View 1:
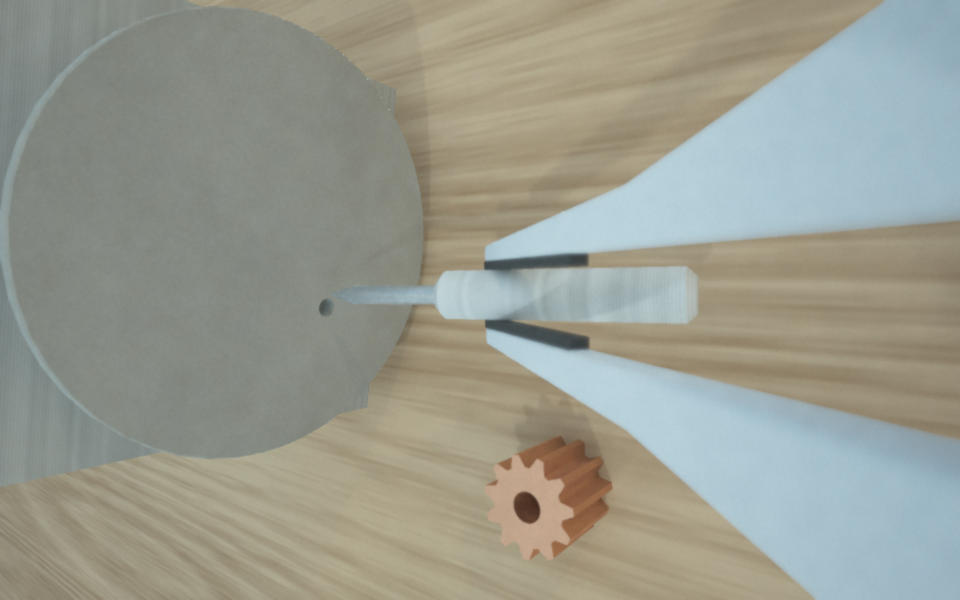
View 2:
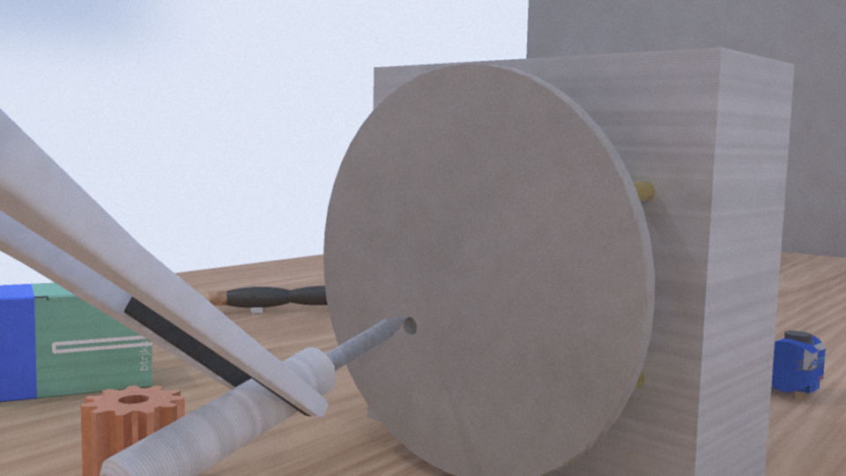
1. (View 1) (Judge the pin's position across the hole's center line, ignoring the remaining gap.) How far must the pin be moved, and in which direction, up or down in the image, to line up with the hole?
3.6 mm down
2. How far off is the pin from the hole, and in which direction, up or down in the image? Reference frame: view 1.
3.6 mm up
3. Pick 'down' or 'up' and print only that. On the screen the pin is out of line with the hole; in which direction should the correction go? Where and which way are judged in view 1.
down
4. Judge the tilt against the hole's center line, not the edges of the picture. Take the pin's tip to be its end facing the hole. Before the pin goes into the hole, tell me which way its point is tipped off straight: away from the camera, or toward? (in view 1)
Toward
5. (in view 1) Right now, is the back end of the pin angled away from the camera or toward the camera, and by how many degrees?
Away from the camera, 11 degrees
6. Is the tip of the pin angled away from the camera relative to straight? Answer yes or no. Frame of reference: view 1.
no
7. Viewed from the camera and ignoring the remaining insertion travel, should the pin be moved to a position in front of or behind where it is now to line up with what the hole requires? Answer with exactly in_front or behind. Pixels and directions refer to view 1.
behind
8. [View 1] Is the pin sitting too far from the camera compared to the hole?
No
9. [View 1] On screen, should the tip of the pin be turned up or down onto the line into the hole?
up
